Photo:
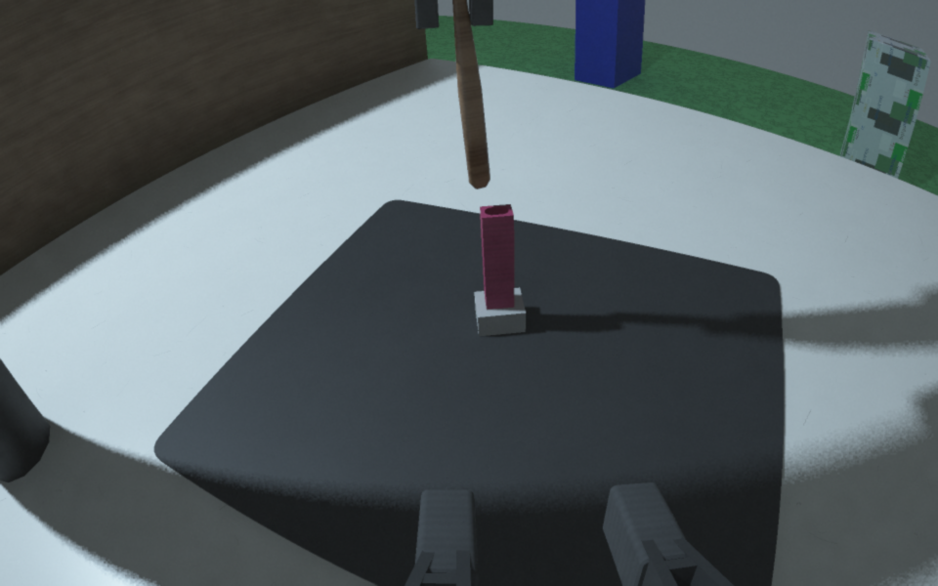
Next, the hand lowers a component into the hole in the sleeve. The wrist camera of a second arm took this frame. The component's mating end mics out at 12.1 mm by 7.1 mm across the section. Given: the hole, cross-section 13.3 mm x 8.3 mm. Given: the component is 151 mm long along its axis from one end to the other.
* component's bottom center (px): [480, 186]
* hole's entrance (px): [496, 210]
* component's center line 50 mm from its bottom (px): [471, 100]
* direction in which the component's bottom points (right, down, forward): [0.10, 0.75, 0.66]
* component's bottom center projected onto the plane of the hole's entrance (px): [481, 205]
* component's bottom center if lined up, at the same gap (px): [496, 192]
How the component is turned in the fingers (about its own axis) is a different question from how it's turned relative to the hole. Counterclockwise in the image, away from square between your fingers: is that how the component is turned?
Yes
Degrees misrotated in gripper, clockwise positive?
-14°
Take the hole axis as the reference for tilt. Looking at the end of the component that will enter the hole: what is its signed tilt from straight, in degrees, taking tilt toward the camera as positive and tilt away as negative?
-2°
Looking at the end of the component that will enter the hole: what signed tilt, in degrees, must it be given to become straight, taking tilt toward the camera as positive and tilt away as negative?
2°
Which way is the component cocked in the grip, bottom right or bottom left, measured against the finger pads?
right
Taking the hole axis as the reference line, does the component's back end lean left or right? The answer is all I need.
left
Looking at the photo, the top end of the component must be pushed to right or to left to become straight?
right
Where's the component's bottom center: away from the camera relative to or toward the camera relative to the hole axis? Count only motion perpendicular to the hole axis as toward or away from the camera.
away
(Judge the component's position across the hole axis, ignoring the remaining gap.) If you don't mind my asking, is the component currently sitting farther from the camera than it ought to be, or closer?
farther
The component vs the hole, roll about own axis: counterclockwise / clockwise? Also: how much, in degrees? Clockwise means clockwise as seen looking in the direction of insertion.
counterclockwise, 14 degrees
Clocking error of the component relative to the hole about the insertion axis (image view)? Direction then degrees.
CCW 14 deg
